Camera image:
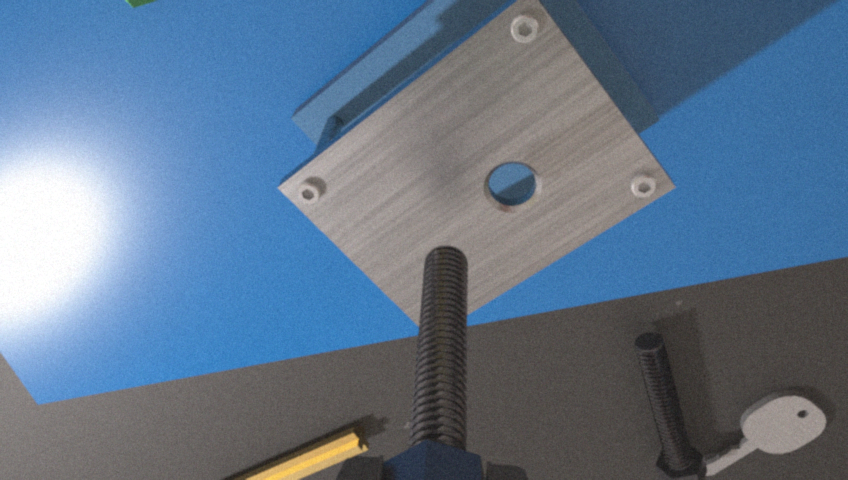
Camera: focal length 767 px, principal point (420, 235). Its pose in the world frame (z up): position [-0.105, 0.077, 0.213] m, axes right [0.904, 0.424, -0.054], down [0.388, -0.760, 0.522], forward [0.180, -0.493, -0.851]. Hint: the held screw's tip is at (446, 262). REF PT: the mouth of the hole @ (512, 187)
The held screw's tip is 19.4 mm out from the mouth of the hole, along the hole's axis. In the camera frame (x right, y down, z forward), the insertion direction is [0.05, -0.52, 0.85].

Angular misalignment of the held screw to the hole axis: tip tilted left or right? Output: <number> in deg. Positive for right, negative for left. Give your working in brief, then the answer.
Tip at (446, 262)
50 mm back along its center line: (438, 432)
If it were straight, that would be at (438, 424)
The difference has a component of 1.0 px left
At about 5.87 px/mm, that's 1.0 / 5.87 = 0.2 mm
Its rear end leans asin(0.2 / 50) = 0° that way
Final answer: 0
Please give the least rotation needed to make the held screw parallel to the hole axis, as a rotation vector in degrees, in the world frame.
[-2, -1, 0]
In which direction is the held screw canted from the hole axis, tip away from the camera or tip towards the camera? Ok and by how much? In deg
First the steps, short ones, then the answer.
Tip at (446, 262)
50 mm back along its center line: (438, 432)
If it were straight, that would be at (438, 424)
The difference has a component of 7.9 px away from the camera
At about 4.25 px/mm, that's 7.9 / 4.25 = 1.9 mm
Its rear end leans asin(1.9 / 50) = 2° that way, so its tip points towards the camera
Final answer: 2 deg towards
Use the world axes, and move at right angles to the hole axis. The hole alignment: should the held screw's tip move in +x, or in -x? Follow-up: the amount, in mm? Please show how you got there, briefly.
Move right ≈ 15.8 mm, along [0.88, 0.48, 0.00]
Move away from the camera ≈ -8.2 mm, along [0.48, -0.88, 0.00]
x: 15.8 × 0.88 + -8.2 × 0.48 = 10.0 mm
Final answer: 10.0 mm +x
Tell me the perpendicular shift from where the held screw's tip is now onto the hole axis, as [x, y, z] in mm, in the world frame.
[9.9, 14.7, 0.0]
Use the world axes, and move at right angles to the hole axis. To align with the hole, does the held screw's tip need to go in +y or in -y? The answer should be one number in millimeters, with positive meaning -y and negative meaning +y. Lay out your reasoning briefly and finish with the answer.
Move right ≈ 15.8 mm, along [0.88, 0.48, 0.00]
Move away from the camera ≈ -8.2 mm, along [0.48, -0.88, 0.00]
y: 15.8 × 0.48 + -8.2 × -0.88 = 14.8 mm
Final answer: -14.8
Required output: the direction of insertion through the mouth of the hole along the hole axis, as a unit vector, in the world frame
[0.00, 0.00, -1.00]
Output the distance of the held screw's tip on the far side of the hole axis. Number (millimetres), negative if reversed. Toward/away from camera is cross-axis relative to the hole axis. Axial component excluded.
8.2
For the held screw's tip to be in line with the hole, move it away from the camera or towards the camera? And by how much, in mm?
8.2 mm towards
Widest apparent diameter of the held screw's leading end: 43 px
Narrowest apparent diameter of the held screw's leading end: 34 px
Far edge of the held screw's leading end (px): (447, 279)
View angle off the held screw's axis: 36 deg
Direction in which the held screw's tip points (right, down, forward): [0.06, -0.55, 0.83]
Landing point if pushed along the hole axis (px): (448, 218)
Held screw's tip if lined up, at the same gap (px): (516, 229)
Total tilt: 2 deg
